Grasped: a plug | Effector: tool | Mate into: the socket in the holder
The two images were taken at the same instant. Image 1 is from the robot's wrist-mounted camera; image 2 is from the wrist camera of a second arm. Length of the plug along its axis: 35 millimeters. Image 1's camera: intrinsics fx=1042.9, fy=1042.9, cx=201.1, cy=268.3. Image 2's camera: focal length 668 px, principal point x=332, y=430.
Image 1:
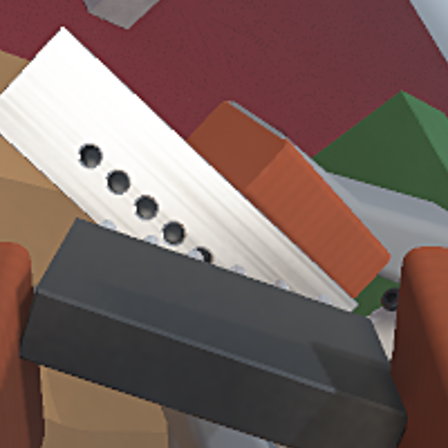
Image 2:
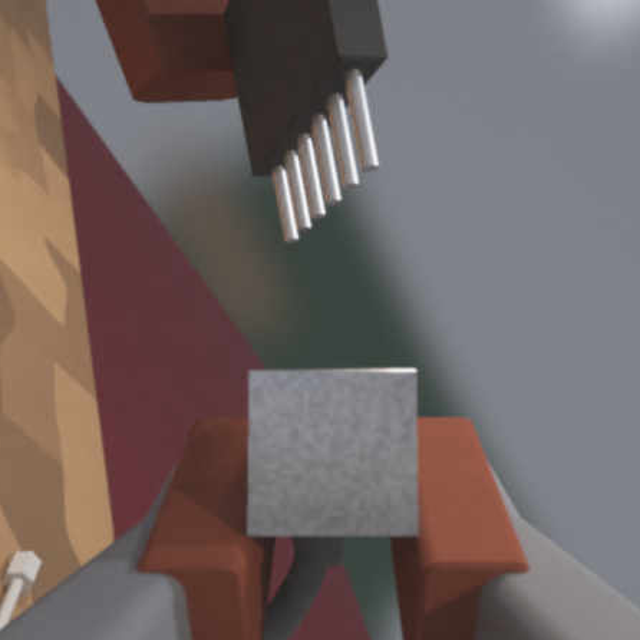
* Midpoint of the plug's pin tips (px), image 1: x=215, y=266
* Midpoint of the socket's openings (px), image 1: x=159, y=220
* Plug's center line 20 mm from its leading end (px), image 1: x=214, y=324
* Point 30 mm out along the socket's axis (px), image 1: x=159, y=228
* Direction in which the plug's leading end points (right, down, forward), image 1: [0.02, -0.28, 0.96]
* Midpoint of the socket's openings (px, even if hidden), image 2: x=318, y=404
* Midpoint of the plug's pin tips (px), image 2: x=325, y=209
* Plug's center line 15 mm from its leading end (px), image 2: x=304, y=95
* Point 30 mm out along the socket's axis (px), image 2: x=318, y=194
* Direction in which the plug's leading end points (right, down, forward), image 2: [0.19, 0.98, 0.02]
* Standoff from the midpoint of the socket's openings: 24.5 mm
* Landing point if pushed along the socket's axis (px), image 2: x=325, y=396
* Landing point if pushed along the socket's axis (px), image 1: x=206, y=253
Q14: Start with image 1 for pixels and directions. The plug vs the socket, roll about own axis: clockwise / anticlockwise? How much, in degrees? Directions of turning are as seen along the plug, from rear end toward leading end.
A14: Anticlockwise, 24 deg
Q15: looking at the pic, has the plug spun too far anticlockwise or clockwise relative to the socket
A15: anticlockwise
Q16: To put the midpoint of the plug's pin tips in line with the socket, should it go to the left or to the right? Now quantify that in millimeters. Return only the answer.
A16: Left, 6.2 mm
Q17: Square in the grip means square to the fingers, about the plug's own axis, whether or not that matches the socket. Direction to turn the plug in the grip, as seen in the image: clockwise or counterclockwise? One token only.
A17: counterclockwise
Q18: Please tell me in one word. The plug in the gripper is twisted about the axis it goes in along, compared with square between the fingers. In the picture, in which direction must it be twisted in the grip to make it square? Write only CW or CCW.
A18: CCW
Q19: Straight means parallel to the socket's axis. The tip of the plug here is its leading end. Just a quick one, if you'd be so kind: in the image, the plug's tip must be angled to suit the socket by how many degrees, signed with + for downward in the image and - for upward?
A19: +12°
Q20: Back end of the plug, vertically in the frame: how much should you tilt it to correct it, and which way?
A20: 12°, up
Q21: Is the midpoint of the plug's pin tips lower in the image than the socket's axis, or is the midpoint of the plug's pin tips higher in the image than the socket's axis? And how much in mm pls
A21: Lower, 4.4 mm
